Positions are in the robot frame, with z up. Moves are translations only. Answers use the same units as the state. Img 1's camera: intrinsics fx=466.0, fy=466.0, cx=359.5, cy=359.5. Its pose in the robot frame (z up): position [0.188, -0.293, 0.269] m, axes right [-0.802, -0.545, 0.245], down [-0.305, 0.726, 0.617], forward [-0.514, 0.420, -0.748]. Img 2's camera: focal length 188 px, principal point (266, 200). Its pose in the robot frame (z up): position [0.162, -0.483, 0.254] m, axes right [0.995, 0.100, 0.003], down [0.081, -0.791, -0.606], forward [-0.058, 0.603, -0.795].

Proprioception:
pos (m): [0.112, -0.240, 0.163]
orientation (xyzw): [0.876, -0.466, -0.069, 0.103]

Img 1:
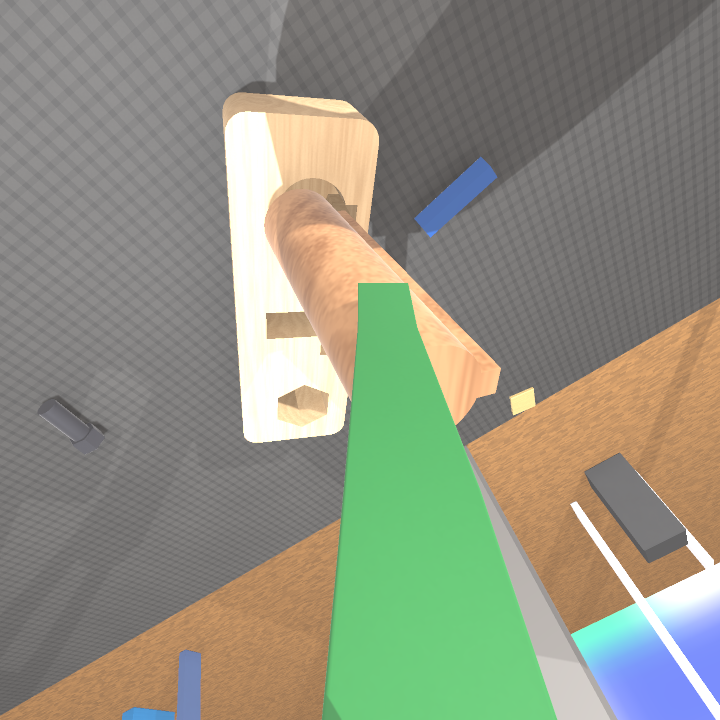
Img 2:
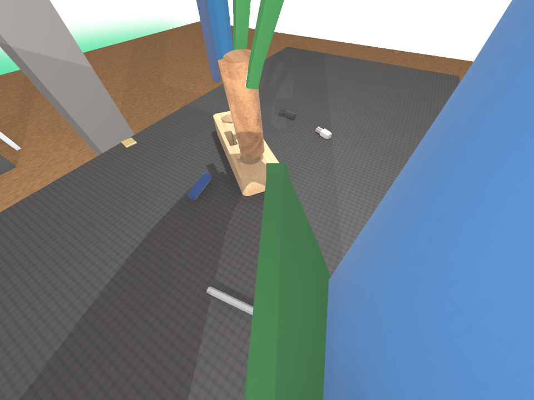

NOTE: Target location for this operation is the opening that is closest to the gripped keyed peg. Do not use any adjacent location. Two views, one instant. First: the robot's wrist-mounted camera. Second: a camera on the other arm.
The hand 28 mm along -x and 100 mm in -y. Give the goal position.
[0.084, -0.340, 0.163]

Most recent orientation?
[0.876, -0.466, -0.069, 0.103]
